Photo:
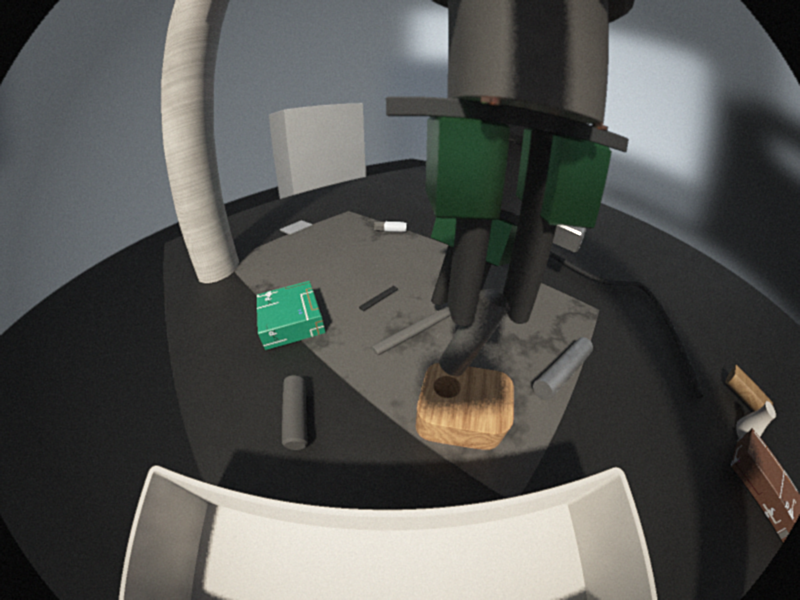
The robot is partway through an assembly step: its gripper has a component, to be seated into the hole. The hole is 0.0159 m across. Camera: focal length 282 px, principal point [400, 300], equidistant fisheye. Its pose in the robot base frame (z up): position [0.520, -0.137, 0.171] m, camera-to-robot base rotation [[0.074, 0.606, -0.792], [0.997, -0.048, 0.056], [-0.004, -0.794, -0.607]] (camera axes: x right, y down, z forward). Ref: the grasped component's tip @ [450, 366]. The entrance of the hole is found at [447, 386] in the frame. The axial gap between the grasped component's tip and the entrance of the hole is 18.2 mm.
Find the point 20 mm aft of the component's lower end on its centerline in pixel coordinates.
[468, 341]

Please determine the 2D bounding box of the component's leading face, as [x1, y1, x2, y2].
[440, 357, 460, 375]

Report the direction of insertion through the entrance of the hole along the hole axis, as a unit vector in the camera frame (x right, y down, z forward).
[0.00, 0.79, 0.61]

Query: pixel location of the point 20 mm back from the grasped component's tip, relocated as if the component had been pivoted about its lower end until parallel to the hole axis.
[455, 340]

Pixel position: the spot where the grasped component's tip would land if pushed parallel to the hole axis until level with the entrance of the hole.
[446, 386]

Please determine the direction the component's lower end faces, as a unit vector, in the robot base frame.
[-0.04, -0.30, -0.95]

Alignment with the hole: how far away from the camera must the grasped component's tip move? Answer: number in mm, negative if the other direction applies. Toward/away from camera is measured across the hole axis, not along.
-0.1

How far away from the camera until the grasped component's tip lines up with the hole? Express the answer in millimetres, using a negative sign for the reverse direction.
-0.1

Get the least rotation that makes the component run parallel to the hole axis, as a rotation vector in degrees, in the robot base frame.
[18, -2, 0]

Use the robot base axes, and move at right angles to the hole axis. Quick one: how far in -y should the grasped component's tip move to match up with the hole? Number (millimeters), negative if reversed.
-0.2

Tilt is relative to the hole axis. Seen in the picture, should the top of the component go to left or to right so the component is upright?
left
